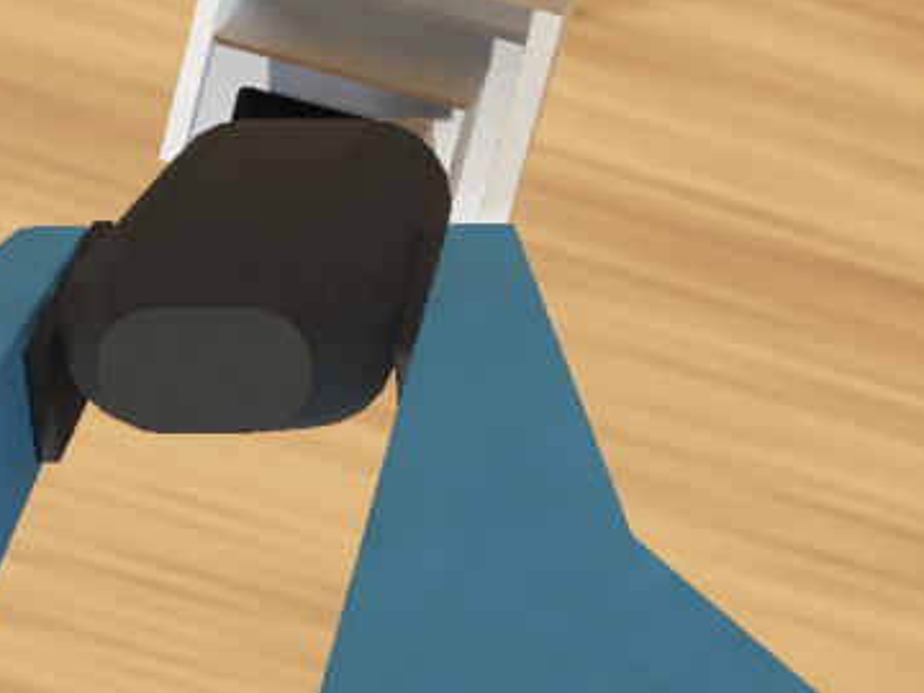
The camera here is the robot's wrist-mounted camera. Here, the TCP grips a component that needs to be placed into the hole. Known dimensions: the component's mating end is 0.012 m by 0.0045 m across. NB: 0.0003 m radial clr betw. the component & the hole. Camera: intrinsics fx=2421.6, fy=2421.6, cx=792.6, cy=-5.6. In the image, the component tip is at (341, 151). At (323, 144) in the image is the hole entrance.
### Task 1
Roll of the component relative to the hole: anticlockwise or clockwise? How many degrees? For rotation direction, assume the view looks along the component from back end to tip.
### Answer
16° anticlockwise
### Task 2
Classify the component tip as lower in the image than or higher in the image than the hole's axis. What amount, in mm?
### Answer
1 mm higher
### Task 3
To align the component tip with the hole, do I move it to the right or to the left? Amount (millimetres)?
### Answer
2 mm left
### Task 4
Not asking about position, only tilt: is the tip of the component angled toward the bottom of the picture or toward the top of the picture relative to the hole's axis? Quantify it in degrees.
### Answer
0°
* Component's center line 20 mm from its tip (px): (286, 239)
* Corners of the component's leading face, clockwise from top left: (246, 118), (434, 117), (436, 185), (249, 186)
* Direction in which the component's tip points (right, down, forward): [-0.03, -0.18, 0.98]
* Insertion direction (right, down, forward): [-0.03, -0.18, 0.98]
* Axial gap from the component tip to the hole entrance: 4 mm
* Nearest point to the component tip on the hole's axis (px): (312, 159)
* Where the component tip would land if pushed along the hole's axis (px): (351, 136)
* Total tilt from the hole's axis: 0°
